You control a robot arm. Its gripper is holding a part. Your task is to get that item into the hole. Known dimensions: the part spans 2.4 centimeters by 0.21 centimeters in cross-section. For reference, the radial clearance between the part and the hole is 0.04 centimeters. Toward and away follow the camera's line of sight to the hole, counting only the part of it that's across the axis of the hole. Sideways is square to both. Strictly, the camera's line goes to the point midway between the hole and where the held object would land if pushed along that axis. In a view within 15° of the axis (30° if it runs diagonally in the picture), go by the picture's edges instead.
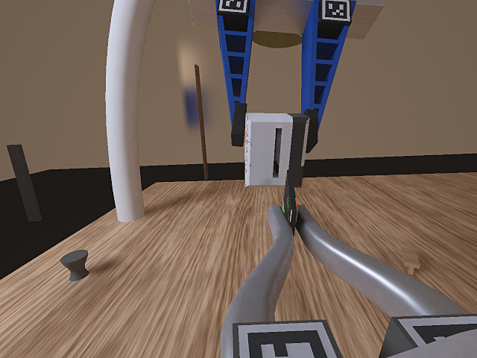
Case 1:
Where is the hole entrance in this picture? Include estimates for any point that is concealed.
x=277, y=154
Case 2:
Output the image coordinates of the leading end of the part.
x=286, y=192
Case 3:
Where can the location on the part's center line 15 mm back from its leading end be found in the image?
x=288, y=210
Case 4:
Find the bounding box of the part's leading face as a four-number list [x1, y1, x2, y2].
[282, 169, 291, 213]
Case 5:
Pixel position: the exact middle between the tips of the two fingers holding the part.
x=285, y=211
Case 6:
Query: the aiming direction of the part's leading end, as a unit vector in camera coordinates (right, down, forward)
[0.14, -0.45, 0.88]
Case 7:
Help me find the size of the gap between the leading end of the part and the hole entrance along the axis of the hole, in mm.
9.3
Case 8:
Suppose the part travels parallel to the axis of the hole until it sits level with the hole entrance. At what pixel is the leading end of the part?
x=283, y=185
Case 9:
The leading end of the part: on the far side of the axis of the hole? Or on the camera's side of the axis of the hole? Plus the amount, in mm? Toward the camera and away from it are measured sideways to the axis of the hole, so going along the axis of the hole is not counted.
16.3 mm to the far side
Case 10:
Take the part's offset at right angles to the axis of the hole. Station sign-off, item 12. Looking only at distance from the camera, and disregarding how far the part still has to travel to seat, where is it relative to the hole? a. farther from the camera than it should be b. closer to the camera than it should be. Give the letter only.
a
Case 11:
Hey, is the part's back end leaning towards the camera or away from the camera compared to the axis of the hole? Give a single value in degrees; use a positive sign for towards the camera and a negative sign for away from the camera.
-1
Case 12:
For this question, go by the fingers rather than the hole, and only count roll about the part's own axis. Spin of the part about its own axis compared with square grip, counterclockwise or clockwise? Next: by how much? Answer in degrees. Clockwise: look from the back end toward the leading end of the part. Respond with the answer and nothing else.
1° counterclockwise
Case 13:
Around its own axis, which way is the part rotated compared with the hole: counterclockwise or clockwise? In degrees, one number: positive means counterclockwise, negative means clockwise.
0
